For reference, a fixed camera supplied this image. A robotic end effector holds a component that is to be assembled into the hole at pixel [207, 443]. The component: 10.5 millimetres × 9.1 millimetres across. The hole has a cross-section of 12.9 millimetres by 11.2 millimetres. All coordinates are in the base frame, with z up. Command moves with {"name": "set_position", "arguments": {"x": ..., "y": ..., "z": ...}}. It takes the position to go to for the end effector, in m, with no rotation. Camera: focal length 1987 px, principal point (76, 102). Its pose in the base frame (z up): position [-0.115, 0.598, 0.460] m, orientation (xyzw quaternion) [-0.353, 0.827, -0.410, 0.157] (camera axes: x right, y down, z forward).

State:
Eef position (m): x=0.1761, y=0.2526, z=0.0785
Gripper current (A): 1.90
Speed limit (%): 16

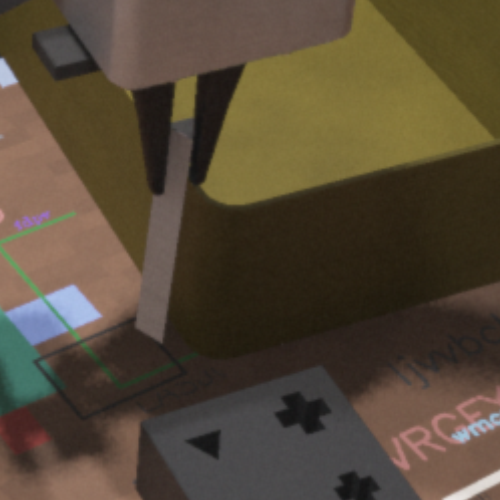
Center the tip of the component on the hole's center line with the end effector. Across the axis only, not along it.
{"name": "set_position", "arguments": {"x": 0.1400, "y": 0.2652, "z": 0.0785}}
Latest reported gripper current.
1.90 A
